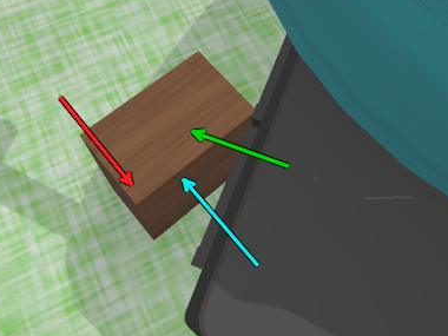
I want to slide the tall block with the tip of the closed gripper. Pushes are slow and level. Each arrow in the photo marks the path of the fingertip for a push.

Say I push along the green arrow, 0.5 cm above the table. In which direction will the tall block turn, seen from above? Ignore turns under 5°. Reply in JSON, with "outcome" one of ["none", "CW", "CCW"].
{"outcome": "CCW"}
